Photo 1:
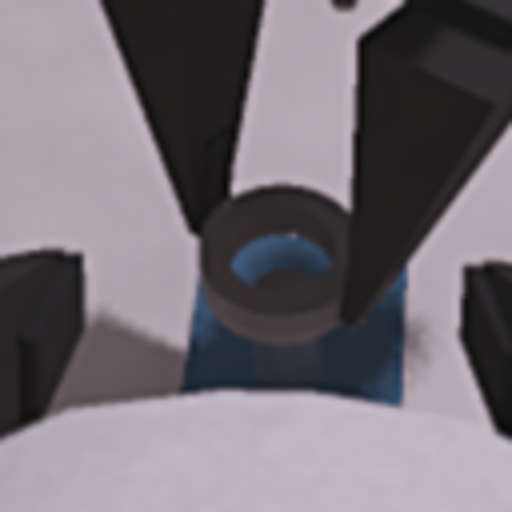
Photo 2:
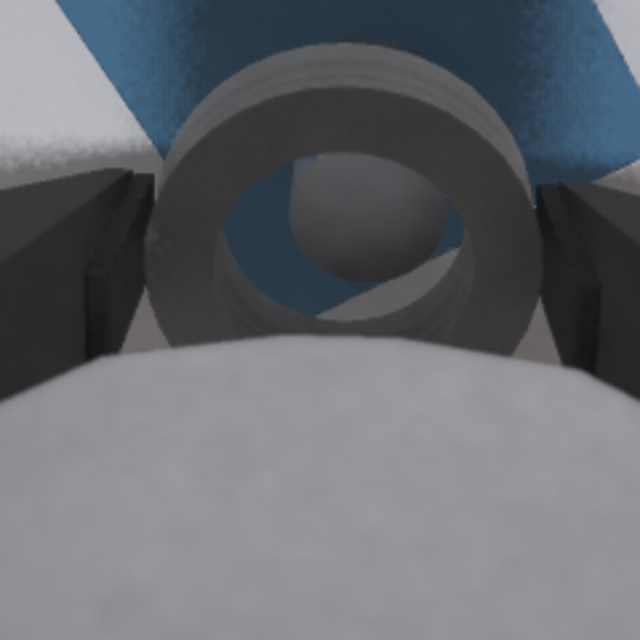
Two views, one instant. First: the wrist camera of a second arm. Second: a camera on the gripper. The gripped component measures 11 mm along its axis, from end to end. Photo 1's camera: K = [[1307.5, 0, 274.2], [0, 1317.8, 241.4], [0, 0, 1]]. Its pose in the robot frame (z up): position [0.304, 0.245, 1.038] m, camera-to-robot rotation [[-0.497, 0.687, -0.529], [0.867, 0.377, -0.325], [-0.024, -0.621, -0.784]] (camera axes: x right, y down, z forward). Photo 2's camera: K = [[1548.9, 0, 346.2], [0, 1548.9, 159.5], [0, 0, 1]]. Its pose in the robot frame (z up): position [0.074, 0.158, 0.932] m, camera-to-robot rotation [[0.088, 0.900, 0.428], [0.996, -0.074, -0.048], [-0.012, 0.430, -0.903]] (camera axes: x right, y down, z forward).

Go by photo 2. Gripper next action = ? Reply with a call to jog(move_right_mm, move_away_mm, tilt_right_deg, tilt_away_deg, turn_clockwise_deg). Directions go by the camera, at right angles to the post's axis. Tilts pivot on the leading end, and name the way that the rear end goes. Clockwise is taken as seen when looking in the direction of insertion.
jog(2.5, 1.5, 0, 0, 0)
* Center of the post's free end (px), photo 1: (286, 295)
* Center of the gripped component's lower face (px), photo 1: (281, 276)
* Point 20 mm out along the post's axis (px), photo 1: (285, 242)
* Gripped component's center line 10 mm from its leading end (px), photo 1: (280, 250)
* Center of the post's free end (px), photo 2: (368, 213)
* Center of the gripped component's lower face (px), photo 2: (344, 216)
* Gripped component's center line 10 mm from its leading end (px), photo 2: (343, 264)
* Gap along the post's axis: 4 mm
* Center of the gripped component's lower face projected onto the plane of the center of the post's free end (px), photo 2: (344, 200)
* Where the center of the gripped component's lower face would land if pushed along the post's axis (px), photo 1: (281, 286)
